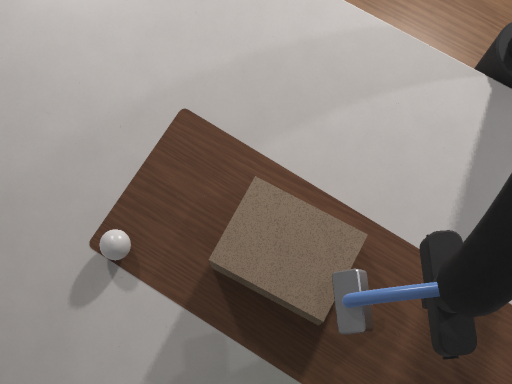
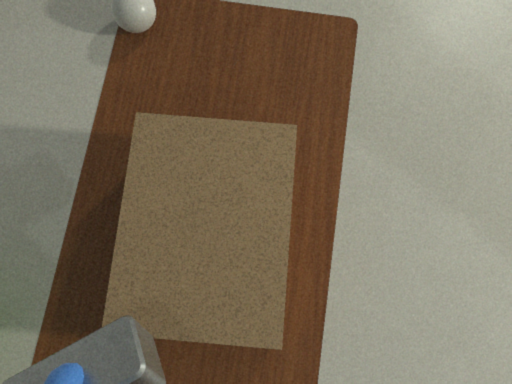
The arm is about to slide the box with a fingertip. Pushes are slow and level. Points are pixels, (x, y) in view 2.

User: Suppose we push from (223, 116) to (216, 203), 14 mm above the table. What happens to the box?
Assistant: It slides along with almost no turn.
